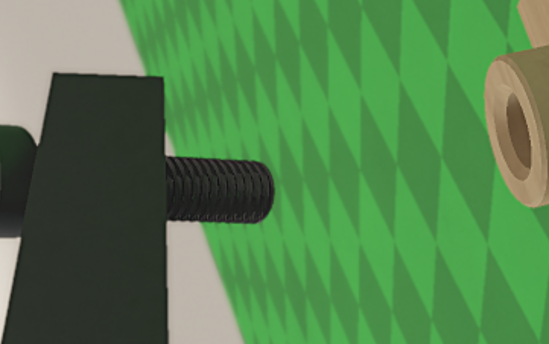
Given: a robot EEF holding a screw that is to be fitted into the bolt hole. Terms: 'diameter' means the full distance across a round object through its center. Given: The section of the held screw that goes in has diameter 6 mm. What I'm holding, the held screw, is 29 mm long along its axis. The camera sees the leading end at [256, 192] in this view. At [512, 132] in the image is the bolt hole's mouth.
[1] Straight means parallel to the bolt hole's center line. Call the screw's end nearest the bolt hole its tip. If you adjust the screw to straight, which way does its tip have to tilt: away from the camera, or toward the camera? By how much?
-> Toward the camera, 29 degrees

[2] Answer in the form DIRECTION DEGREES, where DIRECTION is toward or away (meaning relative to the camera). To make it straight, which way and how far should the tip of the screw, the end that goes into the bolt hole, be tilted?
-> toward 29

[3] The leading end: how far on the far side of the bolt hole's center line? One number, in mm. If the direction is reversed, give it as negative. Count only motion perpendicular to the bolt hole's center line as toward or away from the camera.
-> 0.3

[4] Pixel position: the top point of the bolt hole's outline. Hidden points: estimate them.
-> [503, 94]

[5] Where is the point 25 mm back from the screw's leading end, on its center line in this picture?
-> [13, 182]

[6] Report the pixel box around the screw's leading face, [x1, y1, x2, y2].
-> [237, 161, 276, 224]

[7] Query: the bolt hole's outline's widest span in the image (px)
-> 78 px

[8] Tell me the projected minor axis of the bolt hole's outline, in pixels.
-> 25 px

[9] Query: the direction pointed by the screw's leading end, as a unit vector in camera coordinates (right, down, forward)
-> [0.77, 0.02, 0.64]

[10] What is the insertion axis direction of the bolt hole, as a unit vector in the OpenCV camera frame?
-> [0.96, -0.22, 0.19]

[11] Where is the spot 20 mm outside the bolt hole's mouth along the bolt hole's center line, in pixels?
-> [308, 179]

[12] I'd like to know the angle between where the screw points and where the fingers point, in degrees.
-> 74 degrees

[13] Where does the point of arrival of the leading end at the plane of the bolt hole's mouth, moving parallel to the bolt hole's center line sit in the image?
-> [511, 133]
